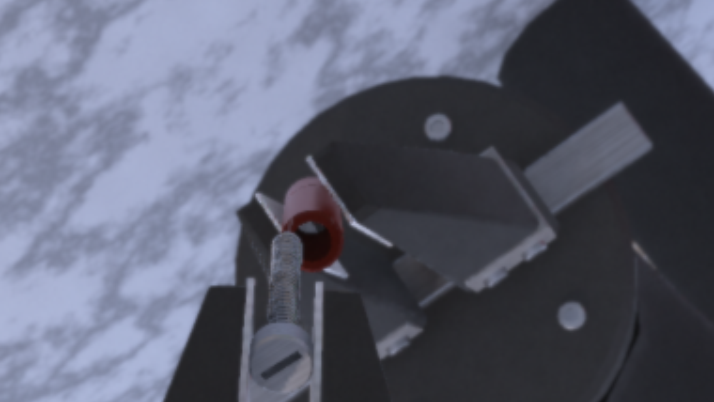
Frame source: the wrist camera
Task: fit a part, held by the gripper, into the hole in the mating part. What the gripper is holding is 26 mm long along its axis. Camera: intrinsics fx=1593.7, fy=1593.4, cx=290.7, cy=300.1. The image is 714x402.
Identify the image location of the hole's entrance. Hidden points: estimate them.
(311, 241)
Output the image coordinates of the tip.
(286, 244)
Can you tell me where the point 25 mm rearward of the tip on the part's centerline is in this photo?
(281, 360)
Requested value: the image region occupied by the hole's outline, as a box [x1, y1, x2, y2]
[291, 222, 332, 261]
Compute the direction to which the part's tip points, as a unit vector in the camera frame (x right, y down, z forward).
[0.02, -0.43, 0.90]
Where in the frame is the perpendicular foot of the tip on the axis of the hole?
(311, 271)
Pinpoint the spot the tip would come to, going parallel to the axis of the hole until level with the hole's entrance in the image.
(289, 217)
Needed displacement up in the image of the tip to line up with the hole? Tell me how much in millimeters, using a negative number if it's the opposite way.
-3
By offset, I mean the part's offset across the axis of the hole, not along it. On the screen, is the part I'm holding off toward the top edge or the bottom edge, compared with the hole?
top
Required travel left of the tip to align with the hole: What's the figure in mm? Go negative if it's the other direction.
-2
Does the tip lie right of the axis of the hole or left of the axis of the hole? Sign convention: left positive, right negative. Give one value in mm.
2
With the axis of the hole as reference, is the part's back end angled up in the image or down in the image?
down
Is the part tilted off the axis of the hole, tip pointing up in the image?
yes
